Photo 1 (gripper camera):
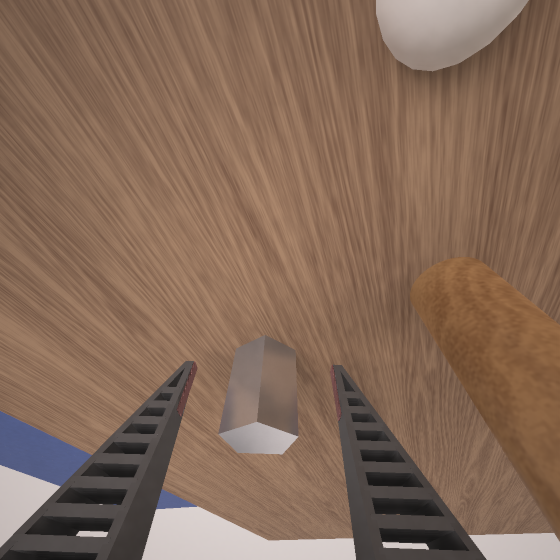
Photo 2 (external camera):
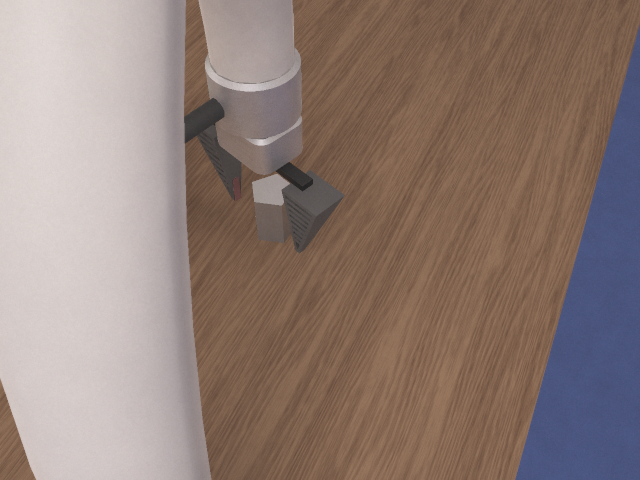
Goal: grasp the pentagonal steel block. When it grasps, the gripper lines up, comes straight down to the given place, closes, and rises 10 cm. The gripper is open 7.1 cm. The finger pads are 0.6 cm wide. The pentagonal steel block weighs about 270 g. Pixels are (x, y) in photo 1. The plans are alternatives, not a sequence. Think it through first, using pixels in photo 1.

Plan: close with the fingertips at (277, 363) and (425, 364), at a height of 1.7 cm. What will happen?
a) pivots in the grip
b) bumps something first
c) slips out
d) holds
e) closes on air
Way in: a finger hits the pentagonal steel block at (270, 426).
Answer: b

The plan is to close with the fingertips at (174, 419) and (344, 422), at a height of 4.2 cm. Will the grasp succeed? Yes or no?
Way in: clear.
The fingers overlap it by 0.2 cm from their tips.
They meet a corner or a slope.
That's too steep for friction to hold.
Answer: No
